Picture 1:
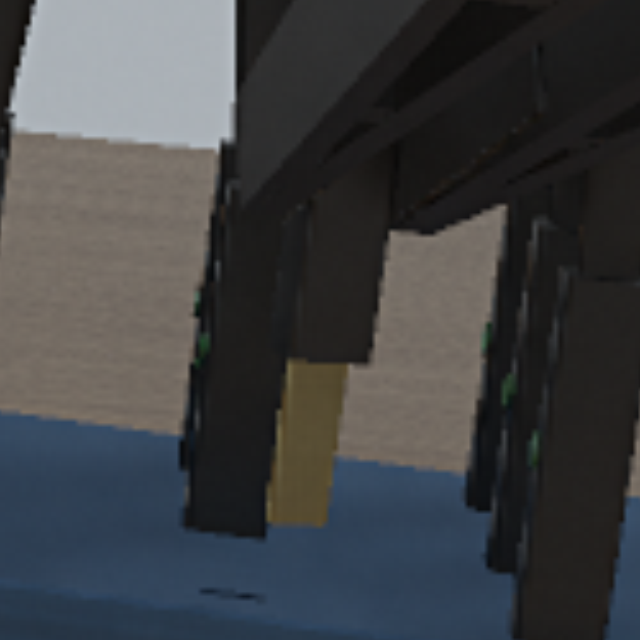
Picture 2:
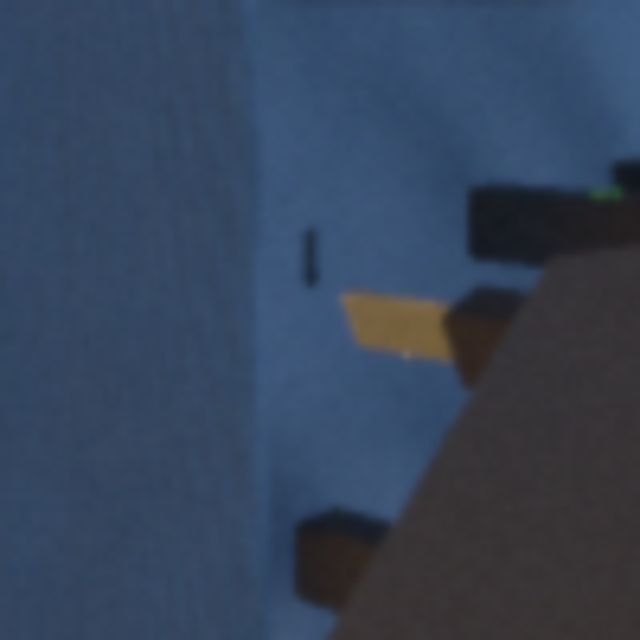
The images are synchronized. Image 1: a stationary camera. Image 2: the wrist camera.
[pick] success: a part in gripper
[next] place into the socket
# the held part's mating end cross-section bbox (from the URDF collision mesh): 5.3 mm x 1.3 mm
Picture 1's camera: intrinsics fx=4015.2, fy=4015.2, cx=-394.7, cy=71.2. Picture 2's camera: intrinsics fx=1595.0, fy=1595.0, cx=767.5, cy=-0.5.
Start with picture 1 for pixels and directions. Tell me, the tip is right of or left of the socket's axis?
Right
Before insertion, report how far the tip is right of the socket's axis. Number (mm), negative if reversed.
+4.4
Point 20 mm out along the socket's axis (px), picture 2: [472, 278]
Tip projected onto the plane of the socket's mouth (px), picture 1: [283, 606]
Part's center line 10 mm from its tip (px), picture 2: [436, 330]
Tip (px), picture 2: [354, 317]
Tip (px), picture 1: [295, 523]
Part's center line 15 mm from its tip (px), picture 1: [320, 347]
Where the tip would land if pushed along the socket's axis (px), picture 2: [299, 308]
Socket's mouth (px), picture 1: [230, 594]
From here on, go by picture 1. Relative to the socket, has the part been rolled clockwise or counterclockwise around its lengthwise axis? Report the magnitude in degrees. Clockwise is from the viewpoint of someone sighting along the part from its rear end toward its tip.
Hard to tell from this view: probably between 2° counterclockwise and 34° counterclockwise. A closer look or another angle would help.
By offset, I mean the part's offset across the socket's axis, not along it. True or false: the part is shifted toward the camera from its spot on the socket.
True
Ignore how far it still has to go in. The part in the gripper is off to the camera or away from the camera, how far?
To the camera, 1.1 mm.
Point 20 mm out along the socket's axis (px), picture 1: [262, 362]
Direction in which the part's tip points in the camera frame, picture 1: [-0.11, 0.98, 0.16]
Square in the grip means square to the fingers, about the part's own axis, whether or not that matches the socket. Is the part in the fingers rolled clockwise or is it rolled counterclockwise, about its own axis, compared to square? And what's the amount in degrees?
Hard to tell from this view: somewhere between 22° clockwise and 10° counterclockwise. A closer look or another angle would help.
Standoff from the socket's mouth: 7.2 mm
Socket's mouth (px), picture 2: [311, 257]
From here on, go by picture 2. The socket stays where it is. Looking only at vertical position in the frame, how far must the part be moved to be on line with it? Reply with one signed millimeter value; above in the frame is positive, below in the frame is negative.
+4.6 mm
